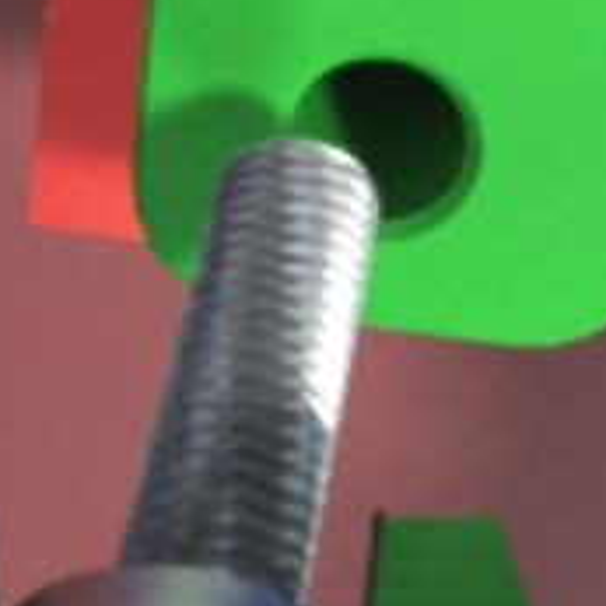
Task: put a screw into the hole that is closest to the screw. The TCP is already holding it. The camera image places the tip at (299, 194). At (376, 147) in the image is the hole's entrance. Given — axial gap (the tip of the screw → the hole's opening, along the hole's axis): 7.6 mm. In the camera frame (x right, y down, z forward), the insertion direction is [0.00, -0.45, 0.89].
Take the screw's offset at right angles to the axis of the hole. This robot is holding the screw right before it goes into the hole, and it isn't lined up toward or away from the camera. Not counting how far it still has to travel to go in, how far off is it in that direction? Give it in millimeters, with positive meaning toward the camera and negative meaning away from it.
-1.2 mm
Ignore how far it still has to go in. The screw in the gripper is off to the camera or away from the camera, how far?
Away from the camera, 1.2 mm.
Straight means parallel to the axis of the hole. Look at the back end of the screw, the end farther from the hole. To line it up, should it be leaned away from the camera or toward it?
Toward it
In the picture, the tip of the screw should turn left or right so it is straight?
left
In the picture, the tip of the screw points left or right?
right
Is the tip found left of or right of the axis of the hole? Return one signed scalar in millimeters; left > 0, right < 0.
5.1
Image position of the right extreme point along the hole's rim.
(465, 162)
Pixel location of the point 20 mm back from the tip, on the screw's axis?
(253, 394)
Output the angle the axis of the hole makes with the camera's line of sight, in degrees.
25
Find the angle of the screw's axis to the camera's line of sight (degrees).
42
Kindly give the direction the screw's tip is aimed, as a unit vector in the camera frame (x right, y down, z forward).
[0.08, -0.67, 0.73]
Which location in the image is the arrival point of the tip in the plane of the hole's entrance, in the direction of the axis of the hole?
(307, 151)
